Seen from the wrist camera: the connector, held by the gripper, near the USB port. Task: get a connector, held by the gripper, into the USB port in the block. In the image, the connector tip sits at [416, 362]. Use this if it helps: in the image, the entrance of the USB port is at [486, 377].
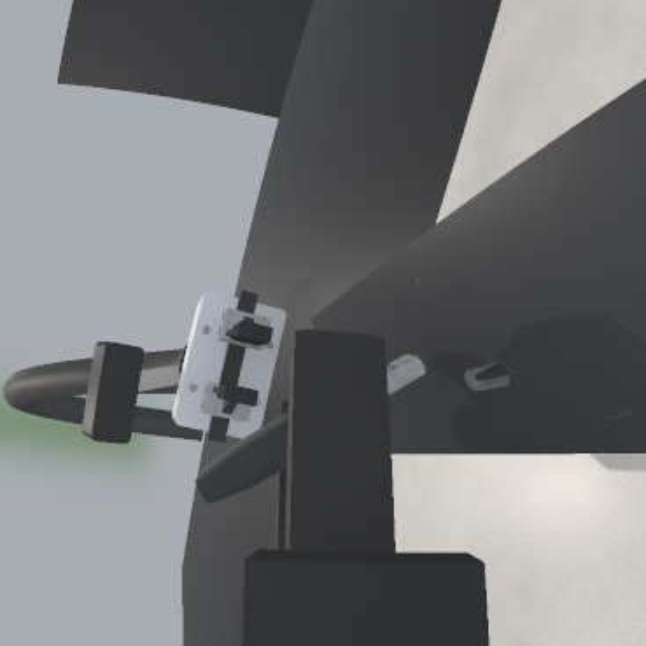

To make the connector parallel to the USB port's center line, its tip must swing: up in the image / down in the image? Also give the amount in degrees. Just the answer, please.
4 degrees down

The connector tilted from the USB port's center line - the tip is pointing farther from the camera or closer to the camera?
closer

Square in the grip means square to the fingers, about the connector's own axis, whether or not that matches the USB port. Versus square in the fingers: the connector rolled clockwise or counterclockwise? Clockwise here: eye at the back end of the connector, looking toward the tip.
clockwise

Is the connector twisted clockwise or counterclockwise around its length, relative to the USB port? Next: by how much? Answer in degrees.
4 degrees clockwise

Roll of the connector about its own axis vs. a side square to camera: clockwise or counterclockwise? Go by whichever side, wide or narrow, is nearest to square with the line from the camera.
clockwise

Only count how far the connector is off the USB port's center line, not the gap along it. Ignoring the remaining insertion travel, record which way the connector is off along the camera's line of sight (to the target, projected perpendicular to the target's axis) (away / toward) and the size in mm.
Away, 8.5 mm

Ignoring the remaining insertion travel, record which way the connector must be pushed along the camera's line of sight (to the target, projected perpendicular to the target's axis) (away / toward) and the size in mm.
Toward, 8.5 mm

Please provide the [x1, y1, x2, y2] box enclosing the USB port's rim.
[465, 362, 508, 391]

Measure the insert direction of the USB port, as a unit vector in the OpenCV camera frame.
[0.86, -0.42, 0.30]

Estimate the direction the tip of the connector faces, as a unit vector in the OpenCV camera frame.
[0.86, -0.51, -0.03]

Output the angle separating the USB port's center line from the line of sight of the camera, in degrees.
56

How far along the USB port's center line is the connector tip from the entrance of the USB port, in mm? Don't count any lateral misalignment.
2.8 mm

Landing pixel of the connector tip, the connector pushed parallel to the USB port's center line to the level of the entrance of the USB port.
[433, 354]
